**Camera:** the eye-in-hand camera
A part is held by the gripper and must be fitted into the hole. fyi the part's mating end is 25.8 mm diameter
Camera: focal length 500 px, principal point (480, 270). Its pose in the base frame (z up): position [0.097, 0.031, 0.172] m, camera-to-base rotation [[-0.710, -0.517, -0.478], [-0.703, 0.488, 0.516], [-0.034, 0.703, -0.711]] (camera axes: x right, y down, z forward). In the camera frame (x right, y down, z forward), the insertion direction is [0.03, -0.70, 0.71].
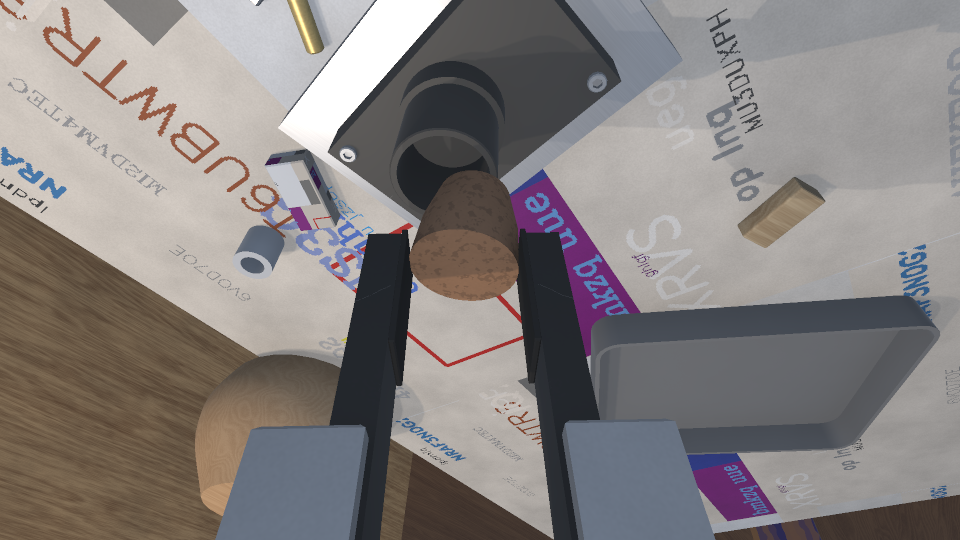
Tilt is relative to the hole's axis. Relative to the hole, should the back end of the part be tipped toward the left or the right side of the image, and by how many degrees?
Toward the right side, 3 degrees
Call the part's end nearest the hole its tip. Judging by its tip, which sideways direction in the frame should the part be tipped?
Left
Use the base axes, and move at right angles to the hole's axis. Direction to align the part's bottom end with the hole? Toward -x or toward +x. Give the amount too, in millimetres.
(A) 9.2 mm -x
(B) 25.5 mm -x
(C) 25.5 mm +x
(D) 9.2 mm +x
D
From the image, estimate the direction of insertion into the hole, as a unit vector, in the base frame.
[0.00, 0.00, -1.00]
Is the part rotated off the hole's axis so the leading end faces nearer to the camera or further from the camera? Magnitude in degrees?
6° nearer
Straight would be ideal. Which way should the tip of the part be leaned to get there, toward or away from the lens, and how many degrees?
Away from the lens, 6°
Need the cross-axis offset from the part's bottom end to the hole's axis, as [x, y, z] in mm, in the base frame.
[9.2, 3.2, 0.0]
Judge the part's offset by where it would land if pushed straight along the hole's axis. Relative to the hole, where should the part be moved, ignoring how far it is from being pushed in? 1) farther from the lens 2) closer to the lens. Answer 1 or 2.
2
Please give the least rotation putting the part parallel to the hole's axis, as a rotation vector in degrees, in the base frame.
[7, 1, 0]
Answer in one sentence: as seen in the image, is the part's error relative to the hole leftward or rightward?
Its error is rightward.
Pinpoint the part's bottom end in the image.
(474, 198)
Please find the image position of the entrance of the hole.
(443, 178)
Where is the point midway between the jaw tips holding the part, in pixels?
(464, 252)
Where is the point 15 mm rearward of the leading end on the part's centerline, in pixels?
(468, 237)
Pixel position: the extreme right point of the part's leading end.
(509, 203)
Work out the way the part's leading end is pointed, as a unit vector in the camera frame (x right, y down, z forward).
[0.10, -0.77, 0.63]
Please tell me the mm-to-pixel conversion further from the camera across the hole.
3.0
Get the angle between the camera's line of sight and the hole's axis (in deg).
35
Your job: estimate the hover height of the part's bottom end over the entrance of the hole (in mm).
3.6
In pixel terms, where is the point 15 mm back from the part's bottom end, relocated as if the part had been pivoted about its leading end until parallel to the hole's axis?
(472, 233)
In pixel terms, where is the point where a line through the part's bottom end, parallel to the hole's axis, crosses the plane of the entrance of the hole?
(475, 190)
